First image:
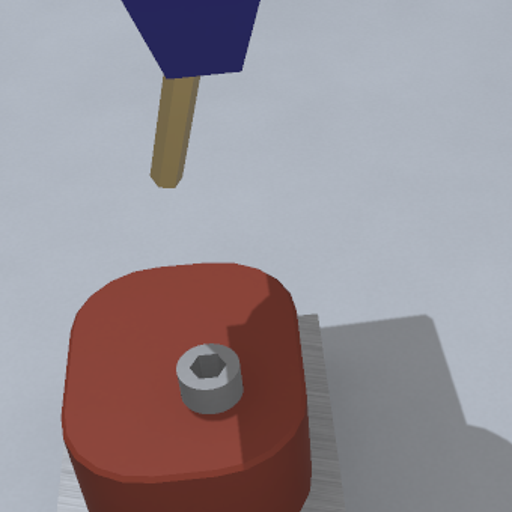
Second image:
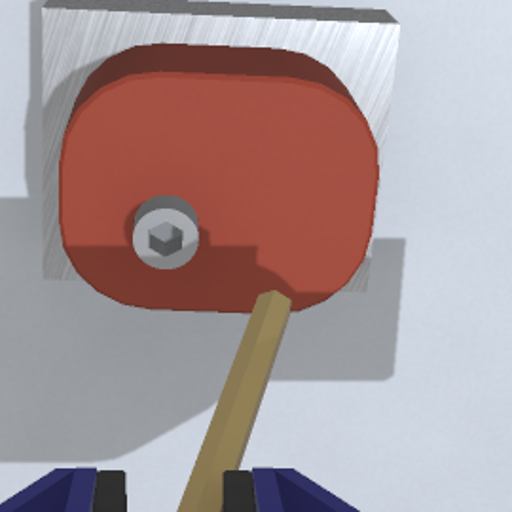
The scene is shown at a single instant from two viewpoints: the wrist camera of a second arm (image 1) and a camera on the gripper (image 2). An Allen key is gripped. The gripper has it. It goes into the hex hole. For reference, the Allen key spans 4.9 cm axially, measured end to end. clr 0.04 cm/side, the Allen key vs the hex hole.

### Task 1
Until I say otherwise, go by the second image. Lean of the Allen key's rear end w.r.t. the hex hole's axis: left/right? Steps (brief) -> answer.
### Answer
Tip at [274, 303]
20 mm back along its center line: [223, 448]
If it were straight, that would be at [297, 412]
The difference has a component of 75.6 px left
At about 12.15 px/mm, that's 75.6 / 12.15 = 6.2 mm
Its rear end leans asin(6.2 / 20) = 18° that way, so its tip points right
So: Left

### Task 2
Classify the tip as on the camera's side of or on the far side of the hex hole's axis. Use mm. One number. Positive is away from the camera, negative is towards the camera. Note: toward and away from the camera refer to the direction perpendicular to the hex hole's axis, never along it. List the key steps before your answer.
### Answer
The second image: tip at [274, 303], hex hole at [165, 239]
The first image: tip at [166, 177], hex hole at [208, 366]
Let g be the gap along the axis, d the offset away from the second image's camera, and s the offset to the right in the second image
s ≈ 11.1 mm
In the second image it looks 6.1 mm out along the axis: 0.38 g + 0.92 d - 0.11 s = 6.1
In the first image it looks 22.3 mm out along the axis: 0.69 g + 0.03 d + 0.72 s = 22.3
Solving: g = 20.8 mm, d = -0.6 mm
So: -0.6

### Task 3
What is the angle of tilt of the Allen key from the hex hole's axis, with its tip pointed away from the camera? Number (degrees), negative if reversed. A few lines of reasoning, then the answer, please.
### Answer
Tip at [274, 303]
20 mm back along its center line: [223, 448]
If it were straight, that would be at [297, 412]
The difference has a component of 39.9 px away from the camera
At about 10.36 px/mm, that's 39.9 / 10.36 = 3.9 mm
Its rear end leans asin(3.9 / 20) = 11° that way, so its tip points towards the camera
So: -11

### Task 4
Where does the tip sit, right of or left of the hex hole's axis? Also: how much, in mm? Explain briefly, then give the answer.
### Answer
Tip at [274, 303], hex hole at [165, 239]
Gap along the axis ≈ 20.6 mm
Pushed straight in, it lands at [259, 225]
Its miss has a component of 94.3 px right
Scale that way ≈ 8.51 px/mm
Offset = 94.3 / 8.51 = 11.1 mm
So: Right, 11.1 mm
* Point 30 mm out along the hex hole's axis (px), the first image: [173, 163]
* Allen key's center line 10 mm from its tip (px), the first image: [175, 120]
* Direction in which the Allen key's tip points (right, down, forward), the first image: [-0.24, 0.48, 0.85]
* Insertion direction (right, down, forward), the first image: [0.03, 0.70, 0.71]
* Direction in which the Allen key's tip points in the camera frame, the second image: [0.29, -0.55, 0.78]
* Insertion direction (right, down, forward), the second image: [0.00, -0.37, 0.93]
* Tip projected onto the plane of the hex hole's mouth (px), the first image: [189, 307]
